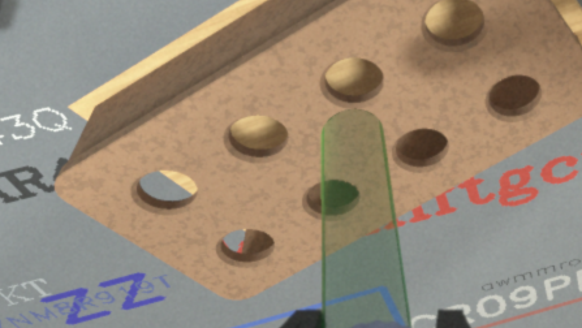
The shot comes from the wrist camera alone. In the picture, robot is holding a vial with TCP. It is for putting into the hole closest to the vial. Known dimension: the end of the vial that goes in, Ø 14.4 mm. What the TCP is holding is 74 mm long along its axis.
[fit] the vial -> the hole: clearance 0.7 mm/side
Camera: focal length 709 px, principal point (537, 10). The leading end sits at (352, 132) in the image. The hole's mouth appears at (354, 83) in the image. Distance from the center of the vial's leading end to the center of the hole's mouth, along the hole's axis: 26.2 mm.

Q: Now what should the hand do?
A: Swing the vial's rear end 3° left and 10° away from the camera, pivoting on its leading end. Move the vial 6 mm away from the camera. Then push it straight in.
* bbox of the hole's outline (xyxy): [324, 60, 384, 105]
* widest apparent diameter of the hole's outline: 60 px
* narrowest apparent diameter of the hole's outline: 45 px
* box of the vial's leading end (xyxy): [324, 109, 380, 155]
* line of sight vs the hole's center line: 39°
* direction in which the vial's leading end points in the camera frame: [-0.27, -0.40, 0.88]
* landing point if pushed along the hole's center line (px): (355, 65)
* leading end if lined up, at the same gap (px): (352, 152)
